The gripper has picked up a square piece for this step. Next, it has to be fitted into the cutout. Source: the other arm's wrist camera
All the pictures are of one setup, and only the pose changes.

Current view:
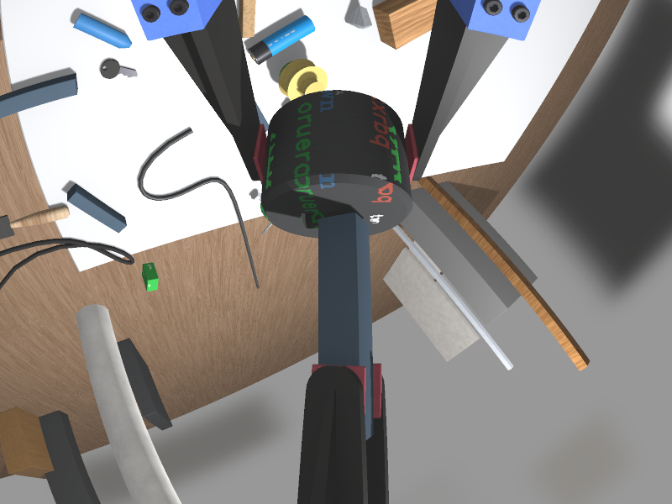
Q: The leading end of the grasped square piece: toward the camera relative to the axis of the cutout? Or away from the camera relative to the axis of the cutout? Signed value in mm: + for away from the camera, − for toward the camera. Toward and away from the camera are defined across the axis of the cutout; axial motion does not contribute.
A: -4.7
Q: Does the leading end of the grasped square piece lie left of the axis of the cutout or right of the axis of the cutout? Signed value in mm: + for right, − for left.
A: 8.8
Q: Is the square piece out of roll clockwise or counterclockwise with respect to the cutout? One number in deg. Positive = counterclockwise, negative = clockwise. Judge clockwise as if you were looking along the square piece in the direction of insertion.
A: 20.9
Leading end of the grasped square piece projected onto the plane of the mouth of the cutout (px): [344, 216]

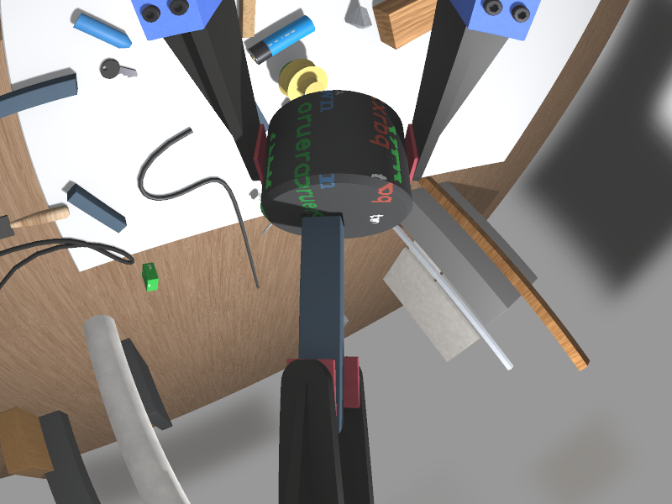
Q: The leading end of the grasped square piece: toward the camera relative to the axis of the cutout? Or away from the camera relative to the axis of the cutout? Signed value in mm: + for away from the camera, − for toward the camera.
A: 1.6
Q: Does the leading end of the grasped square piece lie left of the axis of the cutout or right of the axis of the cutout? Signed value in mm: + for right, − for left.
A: 0.4
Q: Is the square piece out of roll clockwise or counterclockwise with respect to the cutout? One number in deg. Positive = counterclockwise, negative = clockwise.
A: 2.2
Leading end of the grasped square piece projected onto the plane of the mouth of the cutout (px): [323, 222]

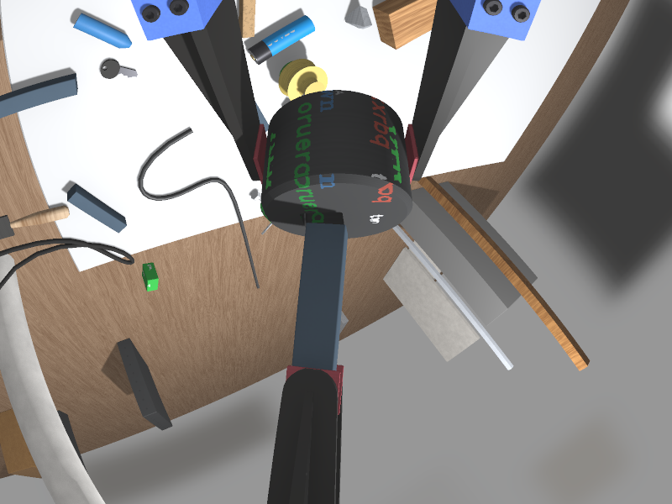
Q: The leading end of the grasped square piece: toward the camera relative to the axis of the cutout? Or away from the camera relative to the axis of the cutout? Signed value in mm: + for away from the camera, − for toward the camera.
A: -0.2
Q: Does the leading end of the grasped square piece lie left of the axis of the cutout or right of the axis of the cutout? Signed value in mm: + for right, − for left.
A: 2.1
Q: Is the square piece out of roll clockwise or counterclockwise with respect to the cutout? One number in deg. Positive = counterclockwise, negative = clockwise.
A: 0.7
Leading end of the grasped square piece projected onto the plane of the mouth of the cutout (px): [327, 220]

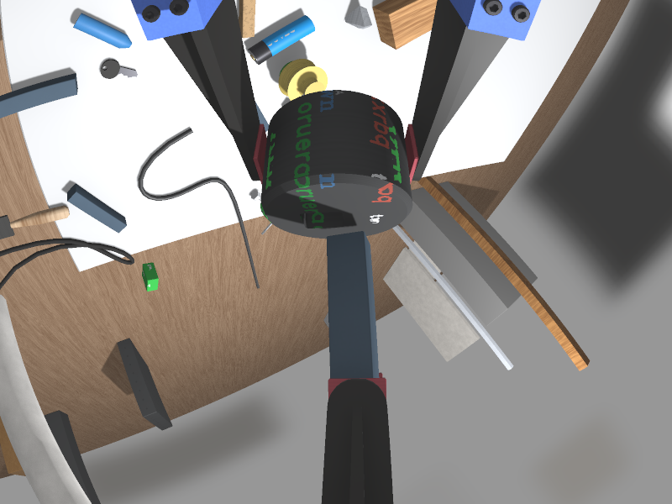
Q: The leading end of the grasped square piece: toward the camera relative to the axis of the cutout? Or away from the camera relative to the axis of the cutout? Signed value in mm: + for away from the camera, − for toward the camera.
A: 4.7
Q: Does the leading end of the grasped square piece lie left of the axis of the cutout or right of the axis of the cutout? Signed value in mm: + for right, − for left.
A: 11.1
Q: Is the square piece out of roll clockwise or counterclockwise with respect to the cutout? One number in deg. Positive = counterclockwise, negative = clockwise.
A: 11.1
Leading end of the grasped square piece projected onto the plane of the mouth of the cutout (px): [348, 224]

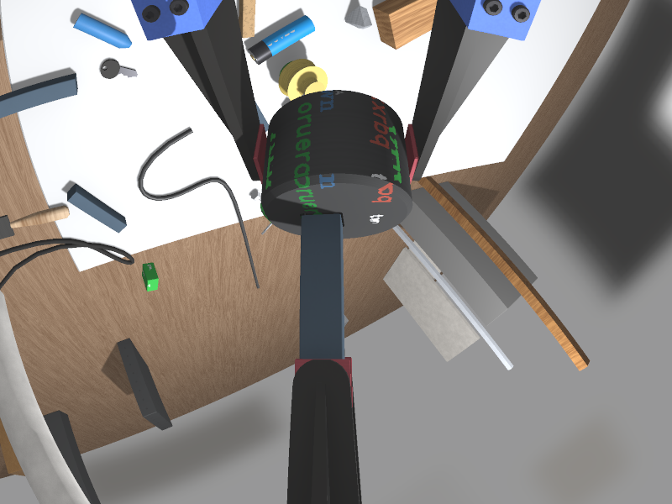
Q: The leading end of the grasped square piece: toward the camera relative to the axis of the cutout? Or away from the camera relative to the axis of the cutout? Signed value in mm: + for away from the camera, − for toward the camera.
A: 0.0
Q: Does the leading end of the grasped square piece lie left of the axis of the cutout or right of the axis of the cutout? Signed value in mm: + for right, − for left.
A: 0.0
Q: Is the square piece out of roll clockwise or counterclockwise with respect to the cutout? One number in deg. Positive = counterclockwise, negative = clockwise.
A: 0.0
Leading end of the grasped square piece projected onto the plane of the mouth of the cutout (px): [322, 220]

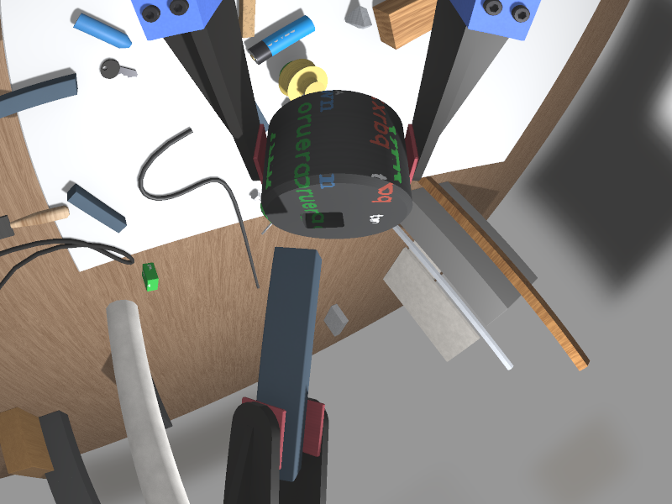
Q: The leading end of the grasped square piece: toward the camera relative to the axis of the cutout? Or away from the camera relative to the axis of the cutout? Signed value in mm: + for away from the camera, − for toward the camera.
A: -7.4
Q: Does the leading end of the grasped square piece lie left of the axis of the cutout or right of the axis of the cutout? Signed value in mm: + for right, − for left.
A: -9.4
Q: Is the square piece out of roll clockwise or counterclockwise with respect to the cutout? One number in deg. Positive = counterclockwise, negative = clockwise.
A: 0.5
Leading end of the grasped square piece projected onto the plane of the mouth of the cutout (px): [300, 213]

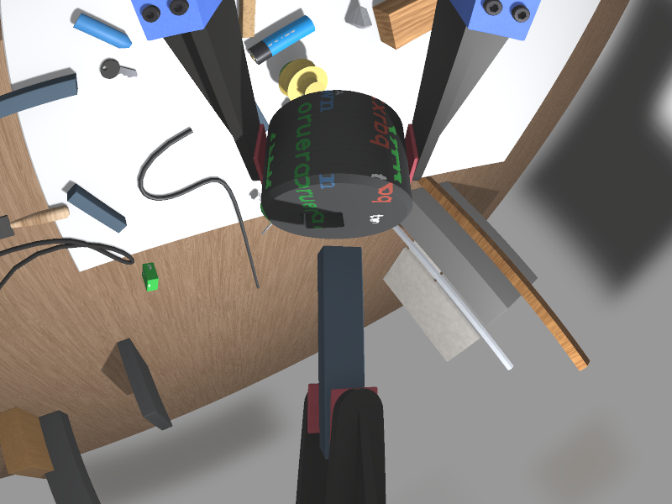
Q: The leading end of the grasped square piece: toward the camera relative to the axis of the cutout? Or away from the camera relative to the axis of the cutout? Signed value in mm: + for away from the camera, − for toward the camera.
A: 3.3
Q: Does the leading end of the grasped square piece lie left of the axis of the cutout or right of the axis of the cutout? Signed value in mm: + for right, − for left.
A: 6.7
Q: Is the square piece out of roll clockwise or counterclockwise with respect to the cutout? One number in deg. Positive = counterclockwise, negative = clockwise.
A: -16.2
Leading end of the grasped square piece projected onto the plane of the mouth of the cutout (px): [338, 223]

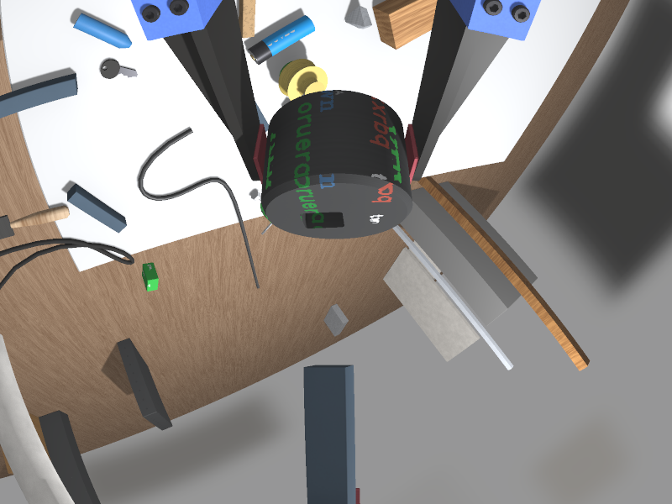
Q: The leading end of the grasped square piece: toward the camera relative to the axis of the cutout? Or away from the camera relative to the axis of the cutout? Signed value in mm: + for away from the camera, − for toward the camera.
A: -1.1
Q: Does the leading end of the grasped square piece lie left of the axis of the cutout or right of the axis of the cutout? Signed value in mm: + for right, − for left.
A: 2.4
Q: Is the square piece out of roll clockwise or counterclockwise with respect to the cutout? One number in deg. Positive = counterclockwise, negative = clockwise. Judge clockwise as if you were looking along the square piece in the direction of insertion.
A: 10.4
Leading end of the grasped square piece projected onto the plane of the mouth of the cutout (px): [328, 219]
